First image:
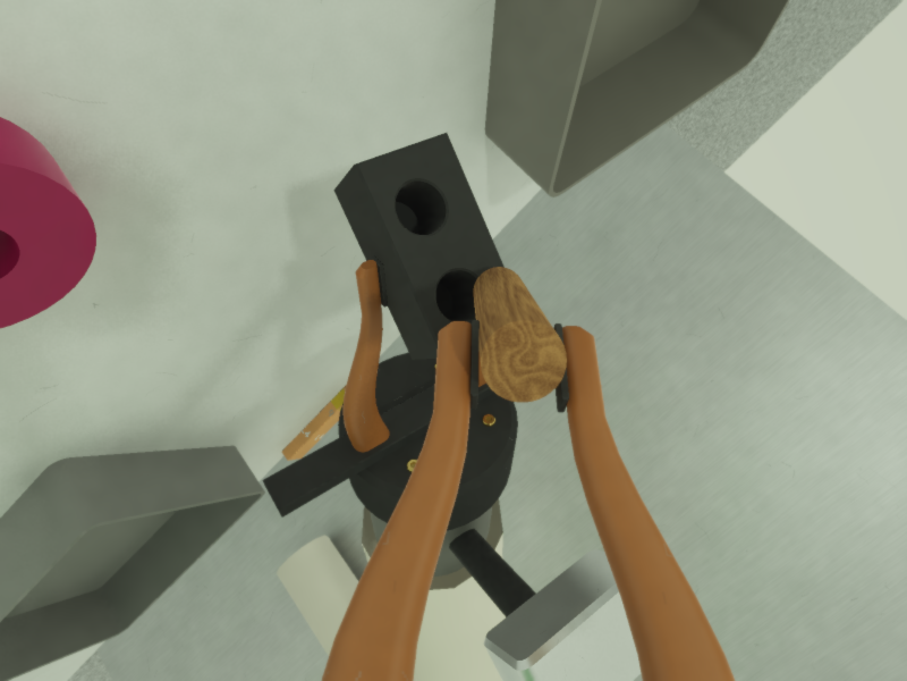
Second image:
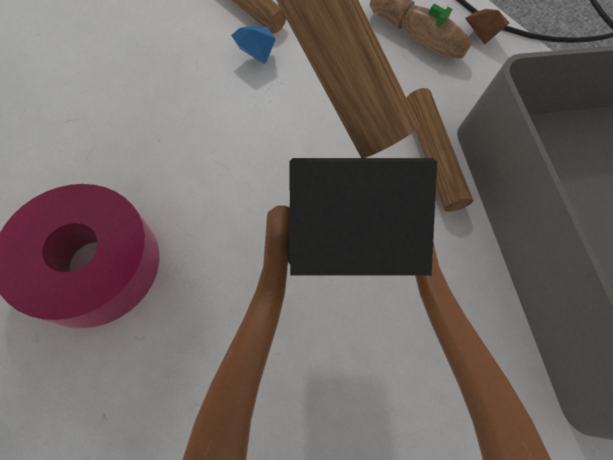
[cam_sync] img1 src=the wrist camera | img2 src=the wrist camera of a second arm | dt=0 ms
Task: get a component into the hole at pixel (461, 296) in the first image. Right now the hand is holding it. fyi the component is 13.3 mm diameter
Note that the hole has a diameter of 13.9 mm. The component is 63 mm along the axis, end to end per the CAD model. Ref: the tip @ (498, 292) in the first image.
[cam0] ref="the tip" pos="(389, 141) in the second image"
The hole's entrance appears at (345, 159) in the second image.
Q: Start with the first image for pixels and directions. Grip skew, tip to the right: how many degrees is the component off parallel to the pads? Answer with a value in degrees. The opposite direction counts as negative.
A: 0
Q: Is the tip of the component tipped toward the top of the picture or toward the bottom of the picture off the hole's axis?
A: Up
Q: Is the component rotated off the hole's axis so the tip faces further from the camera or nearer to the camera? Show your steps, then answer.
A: Tip at (498, 292)
50 mm back along its center line: (516, 341)
If it were straight, that would be at (633, 258)
The difference has a component of 109.3 px nearer to the camera
At about 4.56 px/mm, that's 109.3 / 4.56 = 24.0 mm
Its back end leans asin(24.0 / 50) = 29° that way, so its tip points further from the camera
Final answer: Further
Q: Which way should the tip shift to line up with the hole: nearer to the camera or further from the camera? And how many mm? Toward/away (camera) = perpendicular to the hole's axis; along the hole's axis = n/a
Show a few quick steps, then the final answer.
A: The first image: tip at (498, 292), hole at (461, 296)
The second image: tip at (389, 141), hole at (345, 159)
Let g be the gap along the axis, d the offset away from the first image's camera, and s the offset downward in the first image
s ≈ 1.5 mm
In the first image it looks 9.8 mm out along the axis: 0.44 g + 0.9 d - 0.01 s = 9.8
In the second image it looks 3.6 mm out along the axis: 1.0 g + 0.03 s = 3.6
Solving: g = 3.6 mm, d = 9.2 mm
Final answer: Nearer, 9.2 mm
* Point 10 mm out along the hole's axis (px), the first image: (478, 291)
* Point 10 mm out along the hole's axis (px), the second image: (346, 111)
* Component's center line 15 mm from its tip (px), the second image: (355, 74)
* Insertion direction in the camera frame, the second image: [0.00, 0.99, 0.15]
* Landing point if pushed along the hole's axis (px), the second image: (389, 159)
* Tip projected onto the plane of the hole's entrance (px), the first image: (492, 294)
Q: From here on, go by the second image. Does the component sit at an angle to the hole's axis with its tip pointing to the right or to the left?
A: Right
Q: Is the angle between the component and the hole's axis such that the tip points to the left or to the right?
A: Right
